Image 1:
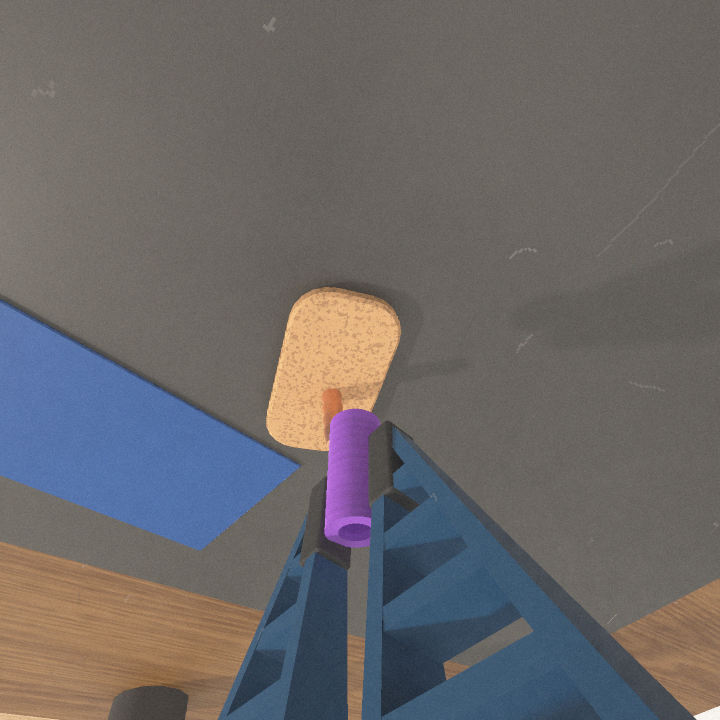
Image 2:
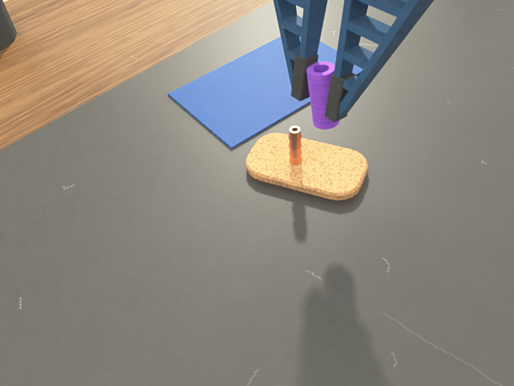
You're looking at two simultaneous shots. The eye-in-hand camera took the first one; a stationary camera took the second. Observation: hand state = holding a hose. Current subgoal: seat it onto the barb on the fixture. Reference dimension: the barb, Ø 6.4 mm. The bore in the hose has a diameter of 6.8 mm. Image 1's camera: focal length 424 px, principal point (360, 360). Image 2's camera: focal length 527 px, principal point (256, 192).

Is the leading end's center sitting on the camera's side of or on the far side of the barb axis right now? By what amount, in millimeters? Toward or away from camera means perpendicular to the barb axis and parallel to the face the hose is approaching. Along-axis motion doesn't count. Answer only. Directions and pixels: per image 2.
5.2 mm to the camera's side
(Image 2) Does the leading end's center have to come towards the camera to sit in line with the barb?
no
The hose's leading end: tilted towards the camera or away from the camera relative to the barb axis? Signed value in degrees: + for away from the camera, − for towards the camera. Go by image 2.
-6.0
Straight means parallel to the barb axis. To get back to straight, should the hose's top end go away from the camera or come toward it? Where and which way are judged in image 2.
Toward
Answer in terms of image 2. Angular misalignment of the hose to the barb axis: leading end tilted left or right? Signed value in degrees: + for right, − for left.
6.2
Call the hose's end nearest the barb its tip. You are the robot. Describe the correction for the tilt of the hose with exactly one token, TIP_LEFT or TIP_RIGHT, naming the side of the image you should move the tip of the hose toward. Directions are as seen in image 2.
TIP_LEFT
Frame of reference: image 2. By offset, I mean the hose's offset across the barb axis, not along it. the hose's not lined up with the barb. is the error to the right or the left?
to the right
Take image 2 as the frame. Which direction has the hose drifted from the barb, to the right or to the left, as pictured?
It has drifted to the right.
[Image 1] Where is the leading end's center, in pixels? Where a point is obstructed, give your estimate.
(355, 424)
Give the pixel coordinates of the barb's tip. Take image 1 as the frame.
(335, 443)
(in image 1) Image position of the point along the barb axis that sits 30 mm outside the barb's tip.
(345, 544)
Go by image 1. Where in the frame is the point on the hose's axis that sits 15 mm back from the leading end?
(355, 479)
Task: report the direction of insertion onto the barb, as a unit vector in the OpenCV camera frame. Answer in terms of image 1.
[-0.11, -0.56, 0.82]
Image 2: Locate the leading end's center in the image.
(326, 122)
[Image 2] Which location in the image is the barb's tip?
(294, 129)
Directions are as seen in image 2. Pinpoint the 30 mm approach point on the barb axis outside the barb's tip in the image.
(293, 76)
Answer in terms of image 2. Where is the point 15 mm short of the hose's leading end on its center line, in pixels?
(323, 93)
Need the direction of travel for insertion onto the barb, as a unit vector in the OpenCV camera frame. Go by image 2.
[0.07, 0.67, 0.74]
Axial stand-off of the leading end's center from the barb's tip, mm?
8.8 mm
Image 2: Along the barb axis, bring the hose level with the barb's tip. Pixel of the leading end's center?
(325, 136)
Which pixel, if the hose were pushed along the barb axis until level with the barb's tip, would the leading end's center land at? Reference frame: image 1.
(351, 401)
